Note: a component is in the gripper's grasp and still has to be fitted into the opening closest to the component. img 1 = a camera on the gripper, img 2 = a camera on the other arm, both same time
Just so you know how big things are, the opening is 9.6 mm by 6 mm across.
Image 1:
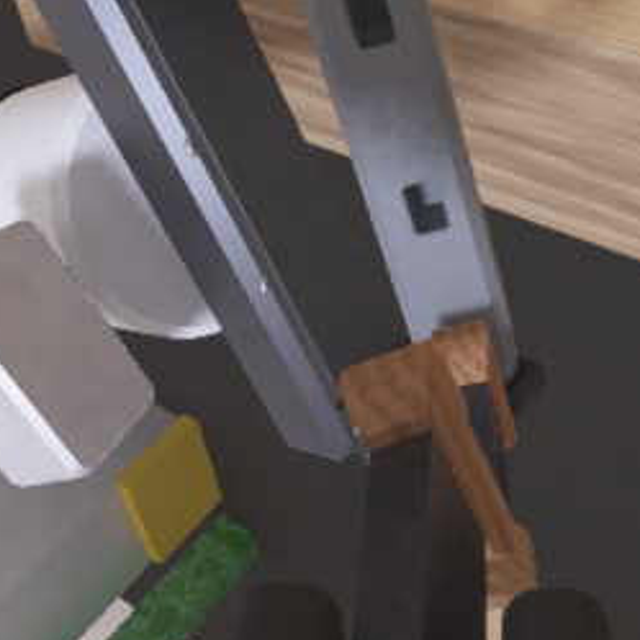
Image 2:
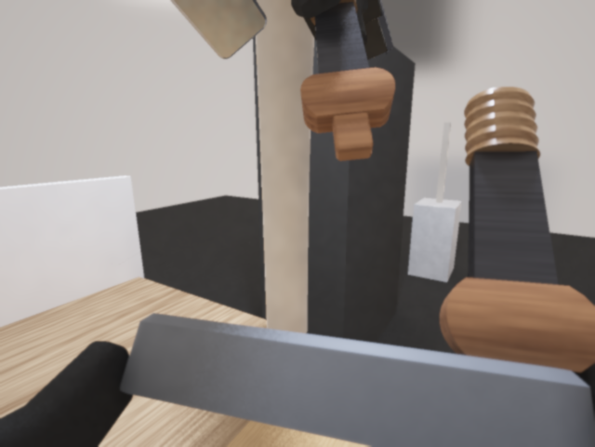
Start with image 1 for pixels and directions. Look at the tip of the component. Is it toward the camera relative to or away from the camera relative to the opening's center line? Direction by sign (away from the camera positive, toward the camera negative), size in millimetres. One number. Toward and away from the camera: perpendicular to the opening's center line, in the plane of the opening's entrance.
0.0
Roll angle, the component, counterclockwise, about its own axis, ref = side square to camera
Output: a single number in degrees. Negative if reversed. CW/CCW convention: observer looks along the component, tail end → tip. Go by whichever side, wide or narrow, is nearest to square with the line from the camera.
25
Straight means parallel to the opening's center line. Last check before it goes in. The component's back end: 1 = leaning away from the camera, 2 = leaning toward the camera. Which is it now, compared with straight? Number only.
2
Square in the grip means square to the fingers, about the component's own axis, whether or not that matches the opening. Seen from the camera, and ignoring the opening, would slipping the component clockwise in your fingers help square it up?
Yes
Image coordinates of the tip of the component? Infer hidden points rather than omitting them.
[434, 382]
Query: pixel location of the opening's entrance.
[426, 209]
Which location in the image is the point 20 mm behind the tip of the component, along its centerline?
[430, 468]
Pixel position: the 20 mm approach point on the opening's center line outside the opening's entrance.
[429, 272]
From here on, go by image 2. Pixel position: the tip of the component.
[354, 153]
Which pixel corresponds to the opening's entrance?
[334, 339]
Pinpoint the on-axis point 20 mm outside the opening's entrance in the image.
[344, 249]
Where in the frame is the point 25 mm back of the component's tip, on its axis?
[343, 81]
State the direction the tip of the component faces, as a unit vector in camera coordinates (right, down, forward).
[0.07, 0.92, -0.39]
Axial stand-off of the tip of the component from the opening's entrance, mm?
46.0 mm
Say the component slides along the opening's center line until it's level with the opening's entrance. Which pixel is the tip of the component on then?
[334, 339]
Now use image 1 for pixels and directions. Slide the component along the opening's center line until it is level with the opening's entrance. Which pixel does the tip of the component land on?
[426, 208]
